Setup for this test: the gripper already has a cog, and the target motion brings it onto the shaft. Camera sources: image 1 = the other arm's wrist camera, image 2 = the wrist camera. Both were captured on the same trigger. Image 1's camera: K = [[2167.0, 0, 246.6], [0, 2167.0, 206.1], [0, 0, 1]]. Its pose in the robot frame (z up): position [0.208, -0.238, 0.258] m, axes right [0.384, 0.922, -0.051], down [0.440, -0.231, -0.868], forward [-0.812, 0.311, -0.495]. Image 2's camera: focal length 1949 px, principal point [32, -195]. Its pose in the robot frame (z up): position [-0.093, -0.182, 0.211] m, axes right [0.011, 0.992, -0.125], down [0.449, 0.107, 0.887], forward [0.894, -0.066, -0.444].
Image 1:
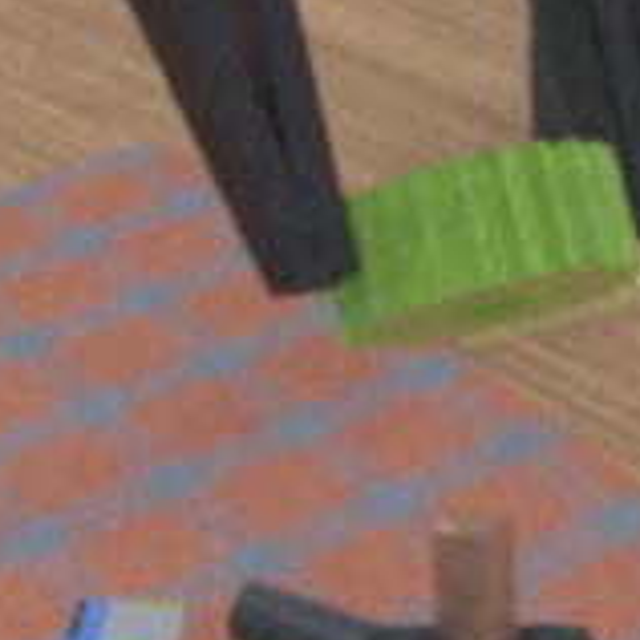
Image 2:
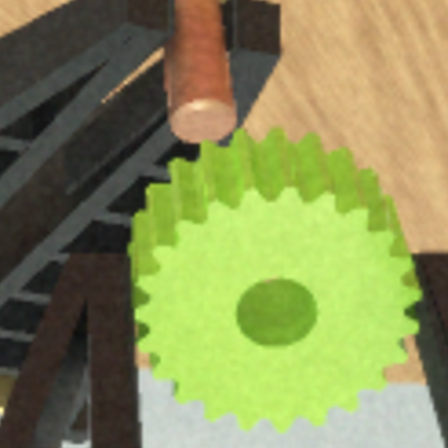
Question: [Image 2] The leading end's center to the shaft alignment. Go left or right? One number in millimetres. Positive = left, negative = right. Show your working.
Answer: Leading end at [265, 247], shaft at [204, 126]
Gap along the axis ≈ 15.7 mm
Pushed straight on, it lands at [244, 110]
Its miss has a component of 42.3 px right
Scale that way ≈ 10.43 px/mm
Offset = 42.3 / 10.43 = 4.1 mm
So: 4.1
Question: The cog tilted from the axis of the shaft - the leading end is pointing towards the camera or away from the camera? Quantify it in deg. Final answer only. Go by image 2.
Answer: away, 21°
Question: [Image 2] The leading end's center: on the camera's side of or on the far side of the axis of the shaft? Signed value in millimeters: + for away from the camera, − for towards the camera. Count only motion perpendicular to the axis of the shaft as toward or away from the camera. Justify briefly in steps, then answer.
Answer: Image 2: leading end at [265, 247], shaft at [204, 126]
Image 1: leading end at [493, 309], shaft at [471, 516]
Let g be the gap along the axis, d the offset away from image 2's camera, and s the offset to the right in image 2
s ≈ 4.1 mm
In image 2 it looks 11.1 mm out along the axis: 0.77 g + 0.63 d - 0.01 s = 11.1
In image 1 it looks 16.2 mm out along the axis: 0.97 g - 0.19 d + 0.14 s = 16.2
Solving: g = 15.8 mm, d = -1.6 mm
So: -1.6
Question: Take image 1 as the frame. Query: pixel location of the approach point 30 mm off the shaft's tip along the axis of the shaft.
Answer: [456, 133]
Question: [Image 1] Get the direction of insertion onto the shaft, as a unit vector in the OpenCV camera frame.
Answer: [0.05, 0.99, 0.10]
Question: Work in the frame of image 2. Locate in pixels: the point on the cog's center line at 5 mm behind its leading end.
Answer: [270, 279]
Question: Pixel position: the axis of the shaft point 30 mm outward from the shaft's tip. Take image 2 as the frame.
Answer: [239, 404]
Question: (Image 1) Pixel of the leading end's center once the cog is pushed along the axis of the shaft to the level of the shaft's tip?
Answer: [501, 504]
